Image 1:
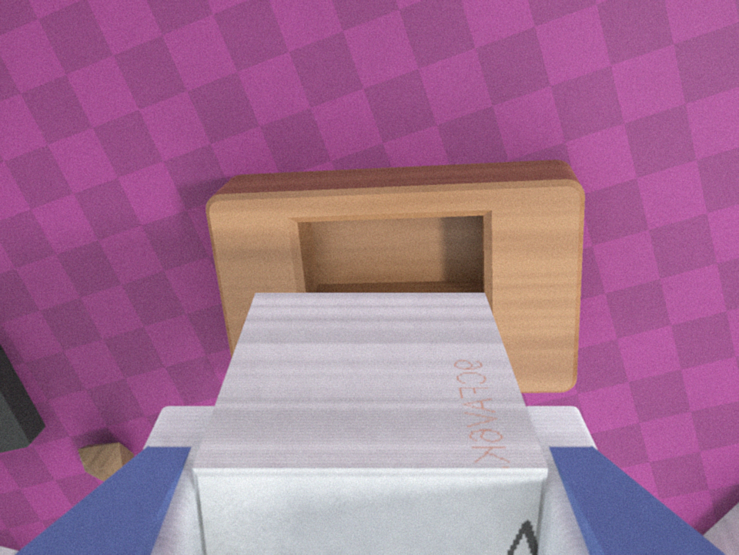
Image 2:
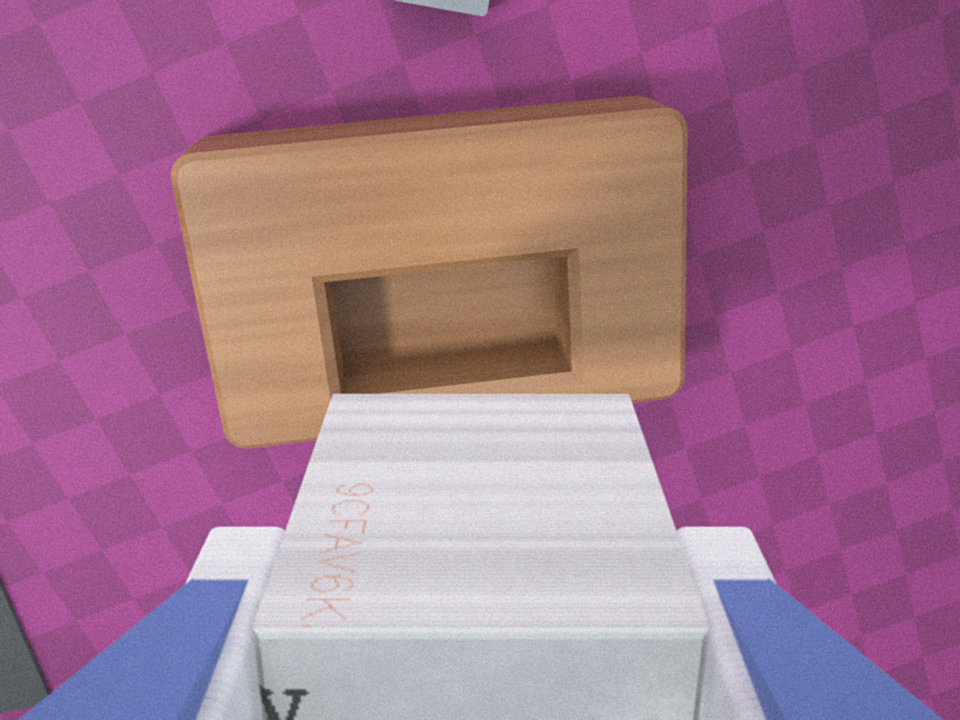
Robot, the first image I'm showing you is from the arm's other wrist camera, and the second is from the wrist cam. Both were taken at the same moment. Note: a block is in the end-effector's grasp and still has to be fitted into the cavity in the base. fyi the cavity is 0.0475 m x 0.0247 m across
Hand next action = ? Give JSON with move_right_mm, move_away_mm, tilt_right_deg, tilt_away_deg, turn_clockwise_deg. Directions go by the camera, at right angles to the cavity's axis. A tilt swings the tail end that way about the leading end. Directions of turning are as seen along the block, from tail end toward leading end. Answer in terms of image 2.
{"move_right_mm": 0.2, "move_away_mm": -3.1, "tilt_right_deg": 6, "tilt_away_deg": 1, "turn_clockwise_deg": -4}
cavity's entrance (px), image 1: (391, 266)
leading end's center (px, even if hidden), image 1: (370, 339)
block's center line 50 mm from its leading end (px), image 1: (370, 515)
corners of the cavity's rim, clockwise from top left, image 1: (295, 224), (483, 217), (485, 308), (306, 311)
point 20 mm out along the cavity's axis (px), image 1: (384, 299)
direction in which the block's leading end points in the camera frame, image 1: [0.00, -0.39, 0.92]
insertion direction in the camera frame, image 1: [0.11, -0.40, 0.91]
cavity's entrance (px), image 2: (453, 331)
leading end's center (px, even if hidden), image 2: (480, 454)
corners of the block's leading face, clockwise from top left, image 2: (339, 396), (622, 396), (615, 509), (346, 509)
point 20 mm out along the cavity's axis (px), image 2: (462, 371)
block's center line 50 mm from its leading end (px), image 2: (480, 686)
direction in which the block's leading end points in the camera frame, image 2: [0.00, -0.39, 0.92]
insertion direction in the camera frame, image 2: [-0.11, -0.38, 0.92]
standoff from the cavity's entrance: 45.3 mm
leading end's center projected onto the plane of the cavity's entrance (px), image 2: (455, 346)
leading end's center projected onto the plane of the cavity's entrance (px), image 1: (389, 255)
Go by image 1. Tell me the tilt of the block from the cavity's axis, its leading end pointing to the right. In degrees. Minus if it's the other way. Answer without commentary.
-6.1
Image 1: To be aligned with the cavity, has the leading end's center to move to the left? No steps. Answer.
no
